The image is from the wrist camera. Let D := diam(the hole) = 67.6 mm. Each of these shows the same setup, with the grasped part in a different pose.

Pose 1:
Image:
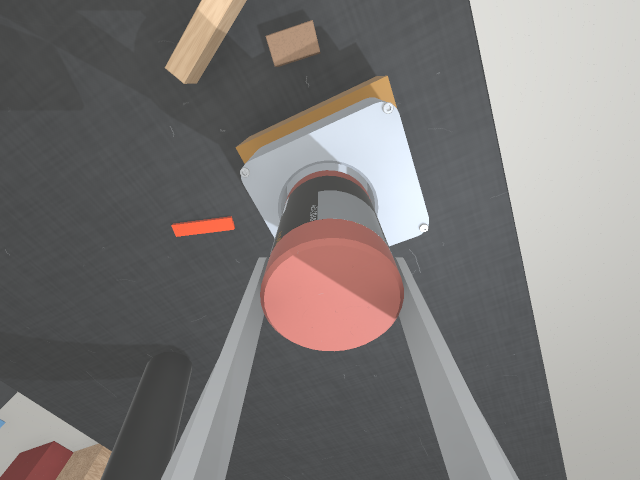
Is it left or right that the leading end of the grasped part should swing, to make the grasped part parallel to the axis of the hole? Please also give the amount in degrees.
0 degrees
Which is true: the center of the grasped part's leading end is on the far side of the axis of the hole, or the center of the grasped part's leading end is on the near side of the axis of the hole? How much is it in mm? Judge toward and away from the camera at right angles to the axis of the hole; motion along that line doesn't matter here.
0 mm
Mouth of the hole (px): (328, 210)

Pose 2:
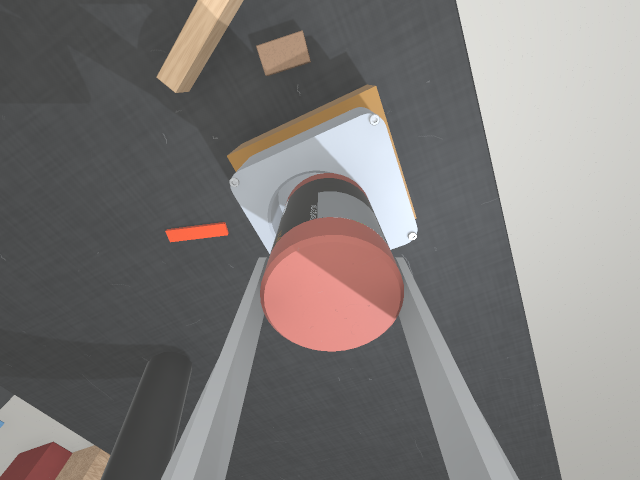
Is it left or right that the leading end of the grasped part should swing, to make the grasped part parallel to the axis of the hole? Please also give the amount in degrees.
0 degrees
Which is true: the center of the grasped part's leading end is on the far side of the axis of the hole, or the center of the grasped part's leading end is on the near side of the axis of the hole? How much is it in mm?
4 mm to the near side
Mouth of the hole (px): (317, 219)

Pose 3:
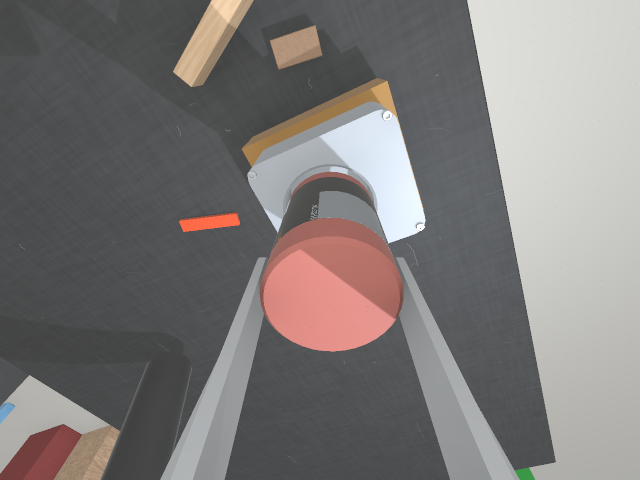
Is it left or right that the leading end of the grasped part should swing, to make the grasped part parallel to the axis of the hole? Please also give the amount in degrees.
1 degree left
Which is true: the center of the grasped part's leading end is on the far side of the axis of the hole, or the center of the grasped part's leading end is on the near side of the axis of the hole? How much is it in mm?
4 mm to the near side
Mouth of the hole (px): (330, 210)

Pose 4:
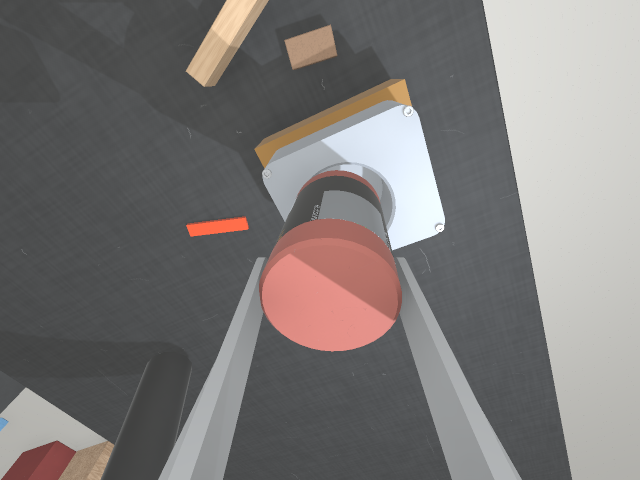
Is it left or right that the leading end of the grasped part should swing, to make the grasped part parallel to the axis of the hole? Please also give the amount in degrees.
5 degrees left
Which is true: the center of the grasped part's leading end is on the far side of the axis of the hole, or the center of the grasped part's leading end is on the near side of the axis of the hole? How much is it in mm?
3 mm to the near side
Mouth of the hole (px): (346, 211)

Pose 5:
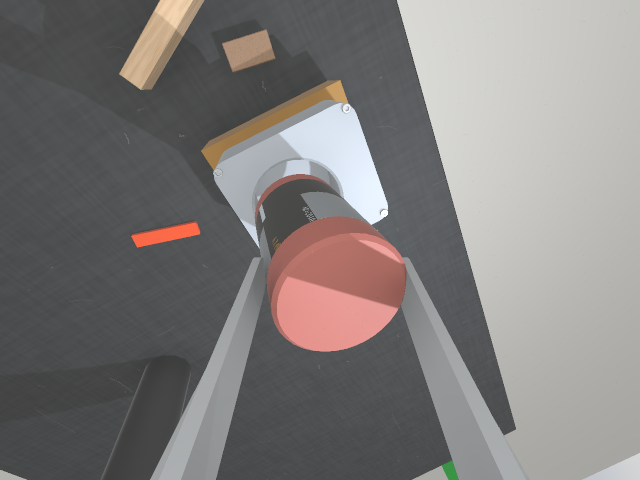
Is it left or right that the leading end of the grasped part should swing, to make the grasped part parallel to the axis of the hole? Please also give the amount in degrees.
5 degrees right
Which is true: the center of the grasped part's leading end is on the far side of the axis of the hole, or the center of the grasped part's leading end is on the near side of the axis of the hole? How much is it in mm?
1 mm to the near side
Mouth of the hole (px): (299, 204)
